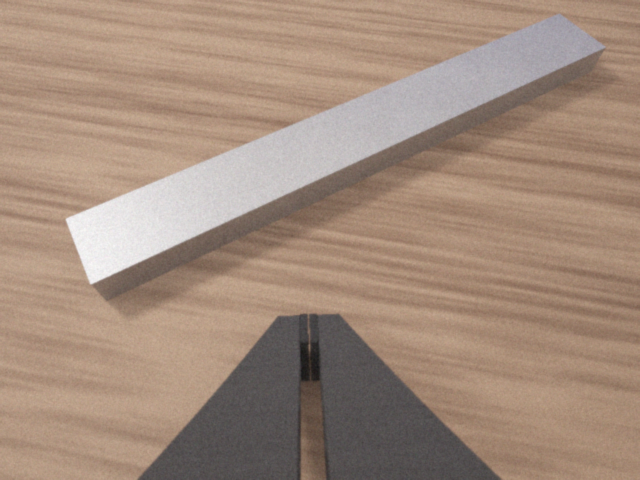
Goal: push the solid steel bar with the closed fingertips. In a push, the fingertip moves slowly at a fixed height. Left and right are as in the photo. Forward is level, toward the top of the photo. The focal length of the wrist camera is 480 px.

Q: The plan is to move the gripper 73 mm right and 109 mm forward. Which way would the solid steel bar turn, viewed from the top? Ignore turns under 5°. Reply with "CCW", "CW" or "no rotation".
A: CCW
